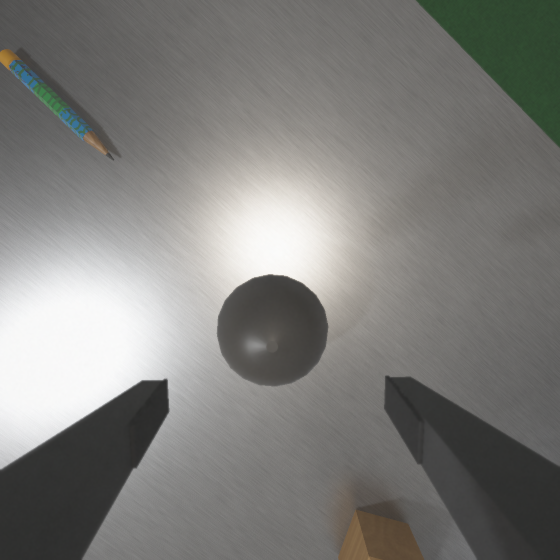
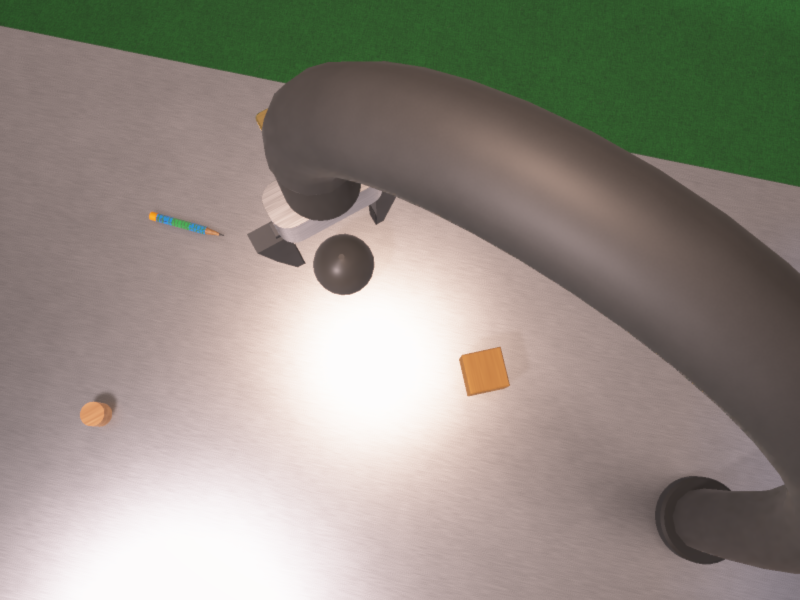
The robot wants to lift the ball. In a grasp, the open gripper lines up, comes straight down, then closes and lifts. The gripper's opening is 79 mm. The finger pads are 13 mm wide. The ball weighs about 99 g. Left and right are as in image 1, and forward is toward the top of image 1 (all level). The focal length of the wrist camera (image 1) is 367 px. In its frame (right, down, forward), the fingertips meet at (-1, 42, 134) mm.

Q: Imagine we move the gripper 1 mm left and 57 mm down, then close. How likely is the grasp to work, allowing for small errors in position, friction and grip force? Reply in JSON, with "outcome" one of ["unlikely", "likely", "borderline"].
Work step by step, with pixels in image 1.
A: Open fingertips: (197, 345) and (349, 343)
Their height above the table: 70 mm
Way in: clear.
Between the pads: nothing. They close 2 mm short of it.
Answer: {"outcome": "unlikely"}
